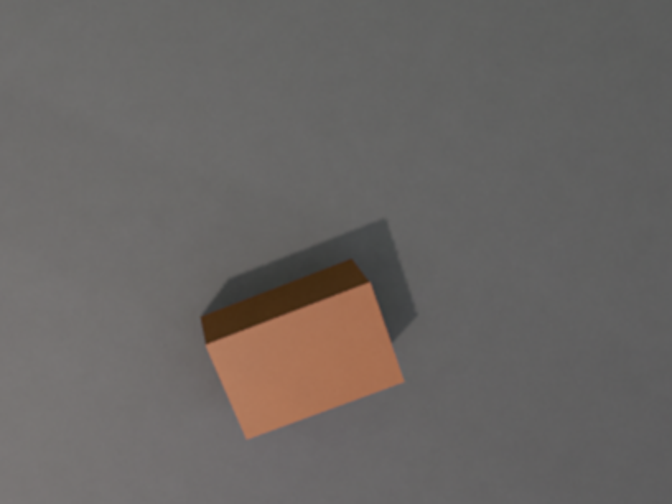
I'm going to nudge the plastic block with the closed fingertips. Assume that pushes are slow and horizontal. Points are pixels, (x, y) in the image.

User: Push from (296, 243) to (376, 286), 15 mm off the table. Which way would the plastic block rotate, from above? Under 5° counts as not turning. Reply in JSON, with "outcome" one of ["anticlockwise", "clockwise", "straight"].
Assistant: {"outcome": "clockwise"}
